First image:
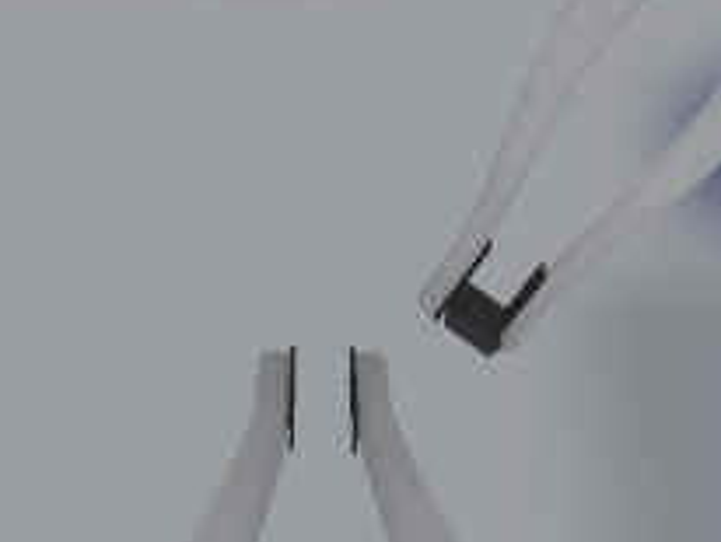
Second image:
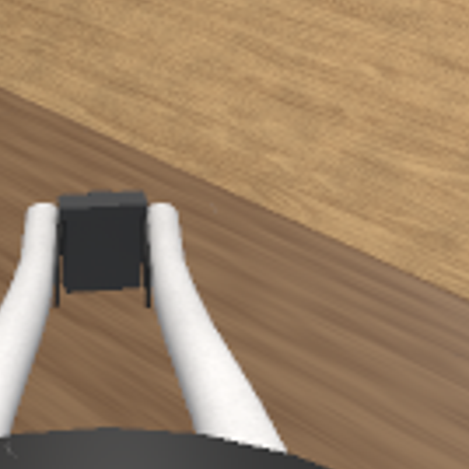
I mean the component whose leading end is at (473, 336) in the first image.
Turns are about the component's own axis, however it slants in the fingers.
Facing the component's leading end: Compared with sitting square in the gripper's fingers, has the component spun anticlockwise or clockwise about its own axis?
Clockwise
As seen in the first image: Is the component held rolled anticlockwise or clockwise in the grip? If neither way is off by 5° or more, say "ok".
Clockwise
